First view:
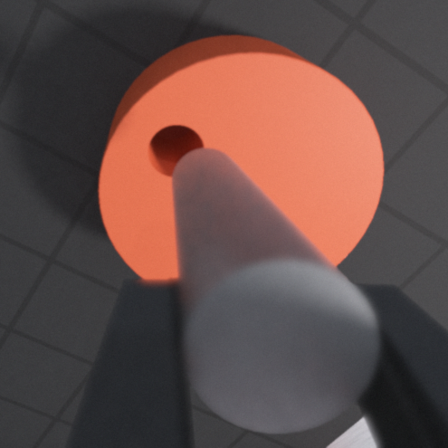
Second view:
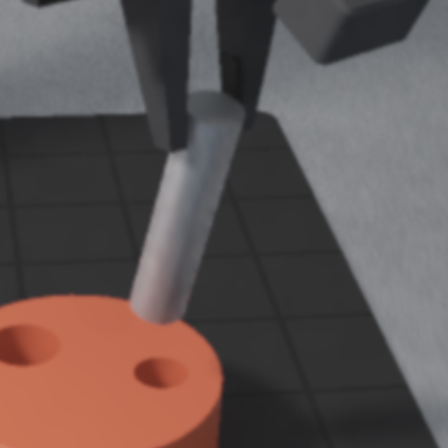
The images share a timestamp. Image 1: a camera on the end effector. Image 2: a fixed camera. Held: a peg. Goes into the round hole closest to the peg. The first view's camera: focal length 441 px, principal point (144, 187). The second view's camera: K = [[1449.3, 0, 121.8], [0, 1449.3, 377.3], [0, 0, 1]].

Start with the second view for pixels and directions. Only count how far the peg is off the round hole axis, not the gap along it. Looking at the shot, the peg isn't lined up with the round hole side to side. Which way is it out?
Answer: Left
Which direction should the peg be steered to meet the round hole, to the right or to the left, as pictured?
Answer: It should be steered to the right.
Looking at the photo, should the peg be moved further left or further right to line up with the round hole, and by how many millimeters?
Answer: Further right, 2.6 mm
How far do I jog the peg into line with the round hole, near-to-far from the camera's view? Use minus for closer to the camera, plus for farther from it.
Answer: +7.9 mm
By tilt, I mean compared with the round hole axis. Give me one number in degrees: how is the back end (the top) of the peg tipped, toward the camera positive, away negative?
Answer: +9°
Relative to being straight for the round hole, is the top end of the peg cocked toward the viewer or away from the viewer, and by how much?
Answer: Toward the viewer, 9°
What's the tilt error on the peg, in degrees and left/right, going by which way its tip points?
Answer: 10° left
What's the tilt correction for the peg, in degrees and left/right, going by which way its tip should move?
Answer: 10° right
